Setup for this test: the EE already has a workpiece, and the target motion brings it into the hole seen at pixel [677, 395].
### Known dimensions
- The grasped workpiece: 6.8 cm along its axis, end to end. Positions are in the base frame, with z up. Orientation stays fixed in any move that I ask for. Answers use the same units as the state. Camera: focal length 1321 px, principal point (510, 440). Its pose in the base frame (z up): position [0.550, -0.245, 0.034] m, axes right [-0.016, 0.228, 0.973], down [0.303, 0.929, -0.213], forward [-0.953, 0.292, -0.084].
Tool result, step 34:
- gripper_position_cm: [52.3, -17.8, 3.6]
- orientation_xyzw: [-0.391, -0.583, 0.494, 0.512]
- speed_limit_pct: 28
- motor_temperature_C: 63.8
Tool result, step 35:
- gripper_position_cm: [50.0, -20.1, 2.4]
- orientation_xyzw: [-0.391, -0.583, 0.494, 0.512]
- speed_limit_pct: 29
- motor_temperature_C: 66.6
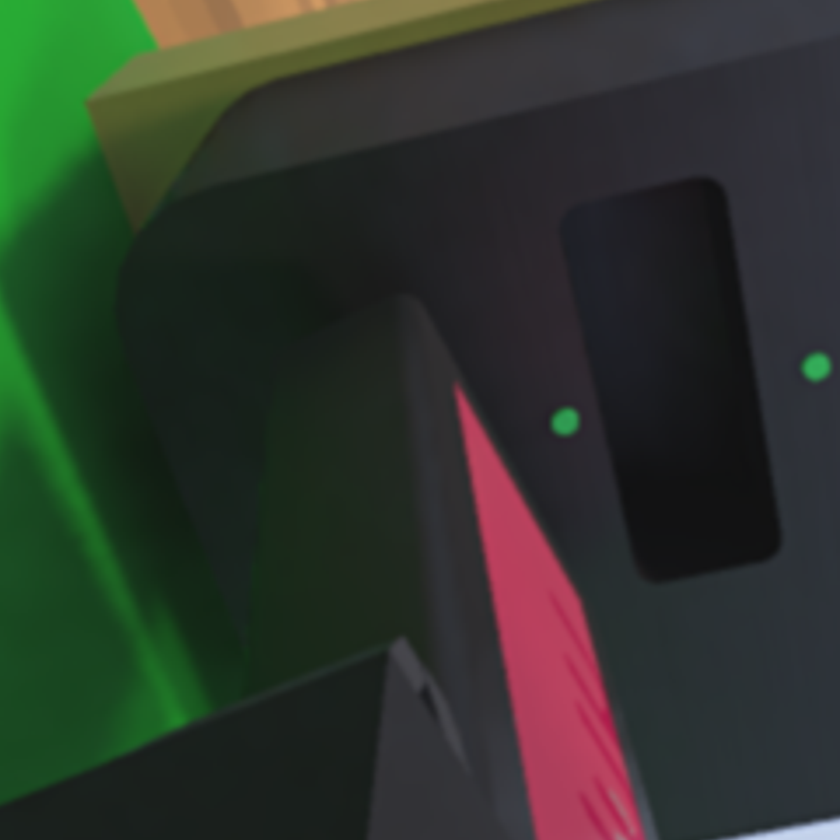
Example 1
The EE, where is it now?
[50.0, -20.1, 2.4]
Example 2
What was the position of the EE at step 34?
[52.3, -17.8, 3.6]
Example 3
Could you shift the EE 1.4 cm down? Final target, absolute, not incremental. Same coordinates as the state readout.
[50.0, -20.1, 1.0]
